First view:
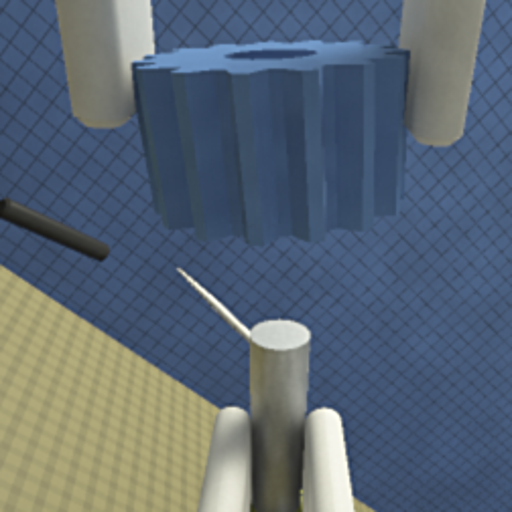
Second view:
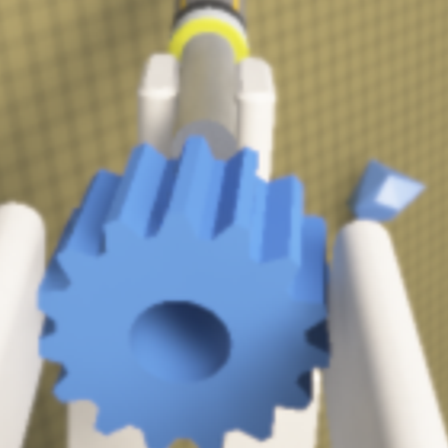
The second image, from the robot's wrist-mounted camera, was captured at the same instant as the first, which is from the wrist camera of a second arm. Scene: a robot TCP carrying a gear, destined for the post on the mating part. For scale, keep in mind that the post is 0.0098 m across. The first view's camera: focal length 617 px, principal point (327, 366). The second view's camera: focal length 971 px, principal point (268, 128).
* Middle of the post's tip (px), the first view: (280, 334)
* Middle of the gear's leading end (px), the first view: (280, 200)
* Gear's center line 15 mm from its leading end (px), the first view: (272, 82)
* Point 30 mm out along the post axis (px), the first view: (284, 144)
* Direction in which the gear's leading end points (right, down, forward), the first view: [0.03, 0.84, 0.54]
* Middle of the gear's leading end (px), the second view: (198, 253)
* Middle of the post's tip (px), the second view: (204, 149)
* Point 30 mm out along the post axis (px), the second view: (200, 262)
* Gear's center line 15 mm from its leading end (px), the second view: (183, 324)
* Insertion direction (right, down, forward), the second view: [-0.04, -0.44, 0.90]
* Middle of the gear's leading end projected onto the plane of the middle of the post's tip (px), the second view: (201, 168)
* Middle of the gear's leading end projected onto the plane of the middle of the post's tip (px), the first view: (278, 344)
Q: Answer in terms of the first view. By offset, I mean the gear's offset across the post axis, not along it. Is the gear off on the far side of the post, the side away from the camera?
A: No
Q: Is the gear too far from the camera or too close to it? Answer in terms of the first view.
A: Too close to the camera, by 3.2 mm.
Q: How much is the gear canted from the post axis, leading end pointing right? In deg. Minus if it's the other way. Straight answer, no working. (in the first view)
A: 5
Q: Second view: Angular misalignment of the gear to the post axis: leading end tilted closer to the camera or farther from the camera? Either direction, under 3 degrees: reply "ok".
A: ok
